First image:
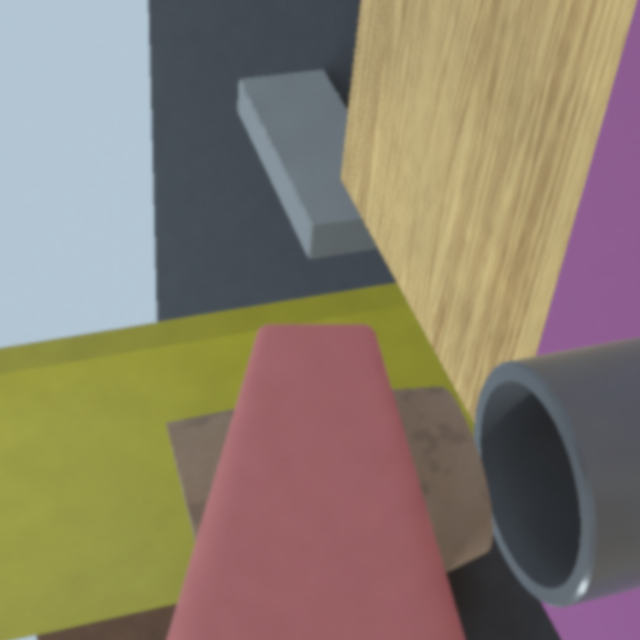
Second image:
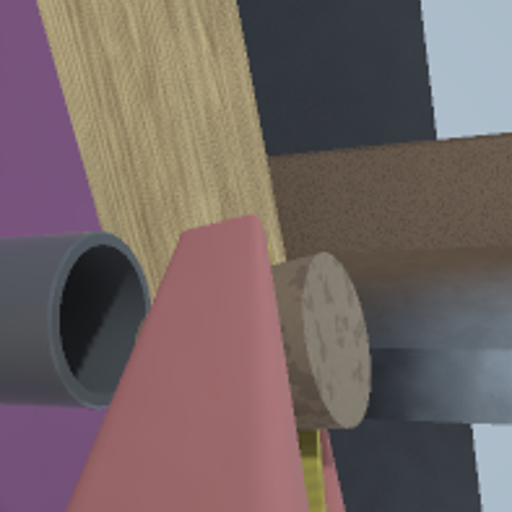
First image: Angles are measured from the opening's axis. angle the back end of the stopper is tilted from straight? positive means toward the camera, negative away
-8°

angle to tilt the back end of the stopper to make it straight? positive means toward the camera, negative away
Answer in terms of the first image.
+8°

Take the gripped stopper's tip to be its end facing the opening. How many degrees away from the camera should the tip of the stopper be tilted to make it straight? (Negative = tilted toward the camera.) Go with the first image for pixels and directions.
8°

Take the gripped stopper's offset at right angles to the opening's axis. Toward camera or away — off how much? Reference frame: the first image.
6.1 mm toward the camera.

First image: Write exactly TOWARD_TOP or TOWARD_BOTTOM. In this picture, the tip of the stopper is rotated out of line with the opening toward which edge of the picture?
TOWARD_TOP

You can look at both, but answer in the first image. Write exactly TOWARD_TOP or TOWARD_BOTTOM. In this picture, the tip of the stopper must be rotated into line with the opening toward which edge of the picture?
TOWARD_BOTTOM

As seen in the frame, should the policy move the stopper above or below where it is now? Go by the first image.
Below
